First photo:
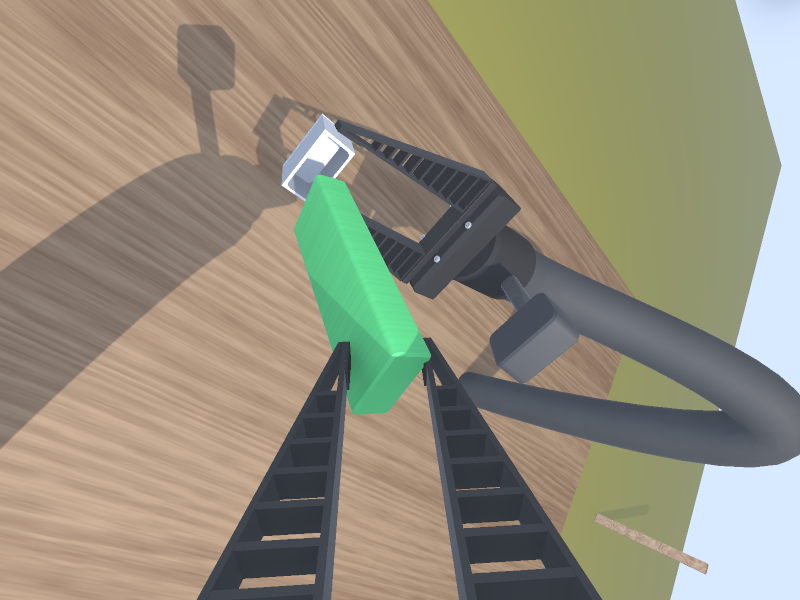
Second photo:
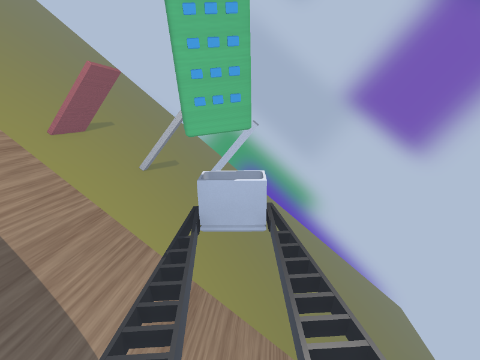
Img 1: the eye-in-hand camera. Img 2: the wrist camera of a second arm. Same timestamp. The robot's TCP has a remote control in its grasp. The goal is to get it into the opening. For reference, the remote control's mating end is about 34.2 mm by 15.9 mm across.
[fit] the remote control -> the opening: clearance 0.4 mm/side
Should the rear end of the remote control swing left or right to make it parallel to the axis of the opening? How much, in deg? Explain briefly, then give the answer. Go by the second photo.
Leading end at (217, 128)
50 mm back along its center line: (208, 17)
If it were straight, that would be at (212, 21)
The difference has a component of 3.5 px left
At about 2.22 px/mm, that's 3.5 / 2.22 = 1.6 mm
Its rear end leans asin(1.6 / 50) = 2° that way, so its leading end points right
=> right, 2 degrees
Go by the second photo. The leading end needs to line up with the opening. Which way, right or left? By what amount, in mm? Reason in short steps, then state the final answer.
Leading end at (217, 128), opening at (232, 175)
Gap along the axis ≈ 27.0 mm
Pushed straight in, it lands at (219, 177)
Its miss has a component of 13.0 px left
Scale that way ≈ 1.75 px/mm
Offset = 13.0 / 1.75 = 7.4 mm
=> right, 7.4 mm
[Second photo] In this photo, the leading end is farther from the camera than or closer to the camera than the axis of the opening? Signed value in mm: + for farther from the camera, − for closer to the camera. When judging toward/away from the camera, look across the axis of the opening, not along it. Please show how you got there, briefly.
The second photo: leading end at (217, 128), opening at (232, 175)
The first photo: leading end at (318, 206), opening at (318, 170)
Let g be the gap along the axis, d the offset away from the second photo's camera, and s the offset to the right in the second photo
s ≈ -7.4 mm
In the second photo it looks 24.8 mm out along the axis: 0.96 g + 0.28 d + 0.01 s = 24.8
In the first photo it looks -1.7 mm across the axis (right is positive): -0.79 d + 0.61 s = -1.7
Solving: g = 26.9 mm, d = -3.6 mm
=> -3.6
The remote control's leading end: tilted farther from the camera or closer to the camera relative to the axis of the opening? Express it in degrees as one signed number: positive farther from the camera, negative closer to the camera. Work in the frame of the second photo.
+14
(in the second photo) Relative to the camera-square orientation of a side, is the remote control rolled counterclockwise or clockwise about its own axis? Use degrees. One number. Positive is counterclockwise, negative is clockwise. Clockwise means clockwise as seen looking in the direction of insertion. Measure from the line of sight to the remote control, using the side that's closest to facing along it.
+10
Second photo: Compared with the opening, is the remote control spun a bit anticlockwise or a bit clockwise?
anticlockwise
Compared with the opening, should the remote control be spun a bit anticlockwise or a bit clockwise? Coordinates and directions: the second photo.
clockwise
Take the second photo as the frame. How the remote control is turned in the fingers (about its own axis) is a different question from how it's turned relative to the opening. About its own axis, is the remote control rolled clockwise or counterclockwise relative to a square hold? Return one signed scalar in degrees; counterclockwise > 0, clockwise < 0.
-30
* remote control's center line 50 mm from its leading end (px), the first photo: (345, 273)
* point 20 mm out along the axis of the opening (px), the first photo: (319, 185)
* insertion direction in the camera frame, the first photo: [-0.19, -0.61, 0.77]
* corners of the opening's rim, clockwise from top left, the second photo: (204, 171), (262, 170), (263, 178), (200, 179)
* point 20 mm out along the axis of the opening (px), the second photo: (231, 140)
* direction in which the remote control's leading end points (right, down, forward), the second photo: [0.04, 0.86, 0.52]
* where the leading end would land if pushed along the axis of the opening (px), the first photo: (316, 184)
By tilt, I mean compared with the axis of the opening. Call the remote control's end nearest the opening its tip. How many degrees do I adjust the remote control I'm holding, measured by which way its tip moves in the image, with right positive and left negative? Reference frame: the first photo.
10°
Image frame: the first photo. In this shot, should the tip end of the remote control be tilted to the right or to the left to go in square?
It should be tilted to the right.
